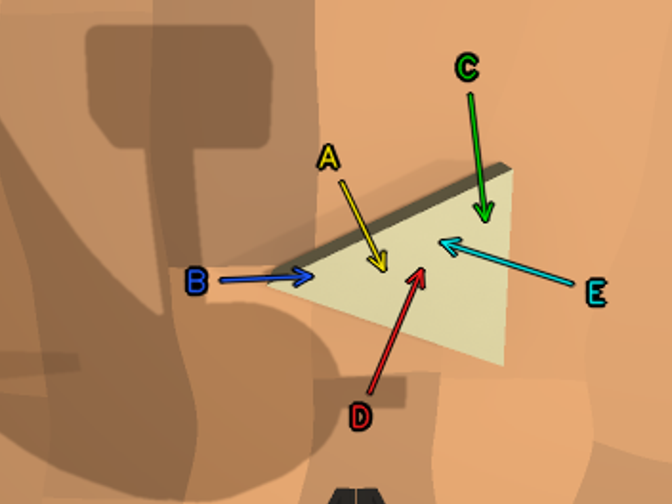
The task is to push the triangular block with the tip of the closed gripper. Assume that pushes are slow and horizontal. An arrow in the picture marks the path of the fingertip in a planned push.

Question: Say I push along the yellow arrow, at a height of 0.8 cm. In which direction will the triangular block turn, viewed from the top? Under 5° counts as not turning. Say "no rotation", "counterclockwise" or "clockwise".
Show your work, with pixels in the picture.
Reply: The push goes from (341, 182) to (383, 269).
In the picture, it goes mostly down.
The center of mass is at (423, 269).
The push's line passes left of the center of mass.
Pushing down, left of the center of mass, turns it counterclockwise.
Answer: counterclockwise
